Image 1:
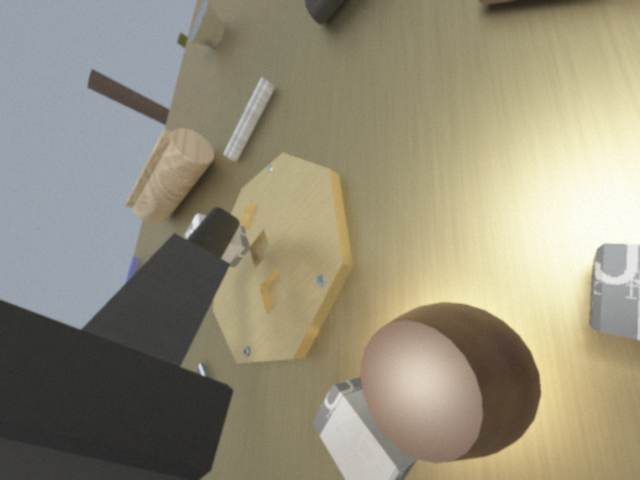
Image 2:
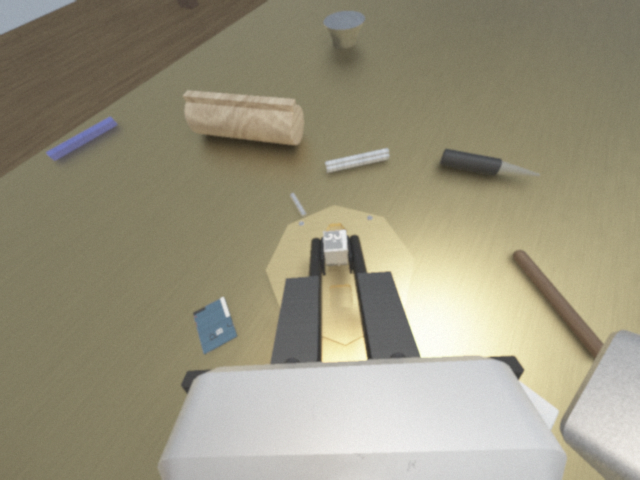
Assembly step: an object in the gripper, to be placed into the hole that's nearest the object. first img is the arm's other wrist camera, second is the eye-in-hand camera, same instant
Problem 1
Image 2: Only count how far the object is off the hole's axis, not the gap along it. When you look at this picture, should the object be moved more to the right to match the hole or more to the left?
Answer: right
